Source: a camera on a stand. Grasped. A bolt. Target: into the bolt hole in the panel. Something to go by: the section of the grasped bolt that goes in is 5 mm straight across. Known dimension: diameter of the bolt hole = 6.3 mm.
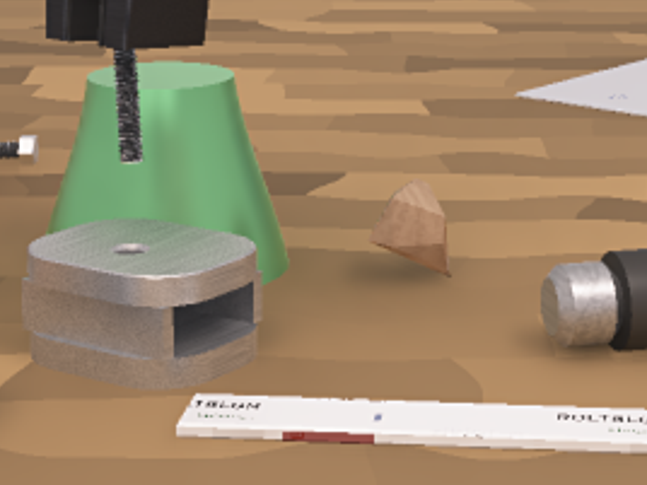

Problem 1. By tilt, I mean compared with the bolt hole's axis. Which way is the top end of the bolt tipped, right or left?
It's tipped left.
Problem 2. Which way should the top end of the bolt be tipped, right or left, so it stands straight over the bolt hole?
It should be tipped right.
